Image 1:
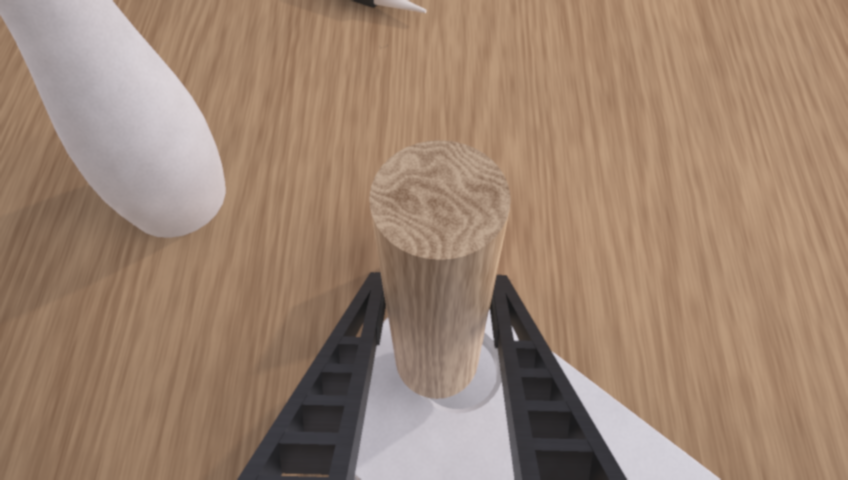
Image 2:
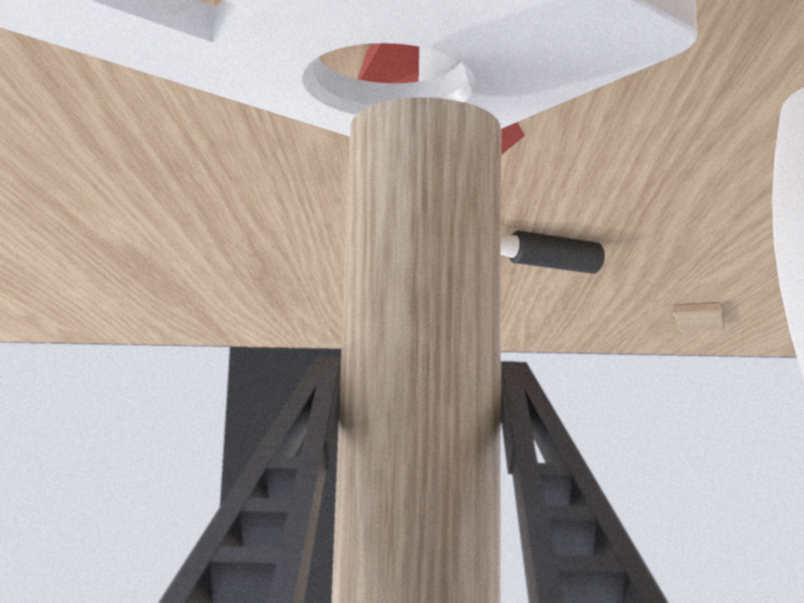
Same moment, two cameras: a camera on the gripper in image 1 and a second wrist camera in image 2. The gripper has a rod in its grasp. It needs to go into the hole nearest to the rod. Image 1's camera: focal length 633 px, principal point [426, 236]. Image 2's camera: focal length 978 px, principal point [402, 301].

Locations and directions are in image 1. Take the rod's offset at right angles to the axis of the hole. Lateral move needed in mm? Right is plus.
6 mm
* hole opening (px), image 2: [388, 84]
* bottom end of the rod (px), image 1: [436, 357]
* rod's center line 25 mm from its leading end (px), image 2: [422, 283]
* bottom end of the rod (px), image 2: [425, 129]
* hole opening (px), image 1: [456, 366]
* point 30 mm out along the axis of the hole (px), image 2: [383, 266]
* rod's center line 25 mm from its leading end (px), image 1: [437, 325]
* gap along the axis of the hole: 8 mm
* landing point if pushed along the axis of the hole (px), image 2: [426, 84]
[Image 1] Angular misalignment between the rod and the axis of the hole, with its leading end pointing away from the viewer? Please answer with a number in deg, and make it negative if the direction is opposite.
0.5
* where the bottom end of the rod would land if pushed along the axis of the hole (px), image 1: [436, 365]
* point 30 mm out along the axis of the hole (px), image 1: [460, 329]
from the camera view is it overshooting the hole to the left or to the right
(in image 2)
to the right
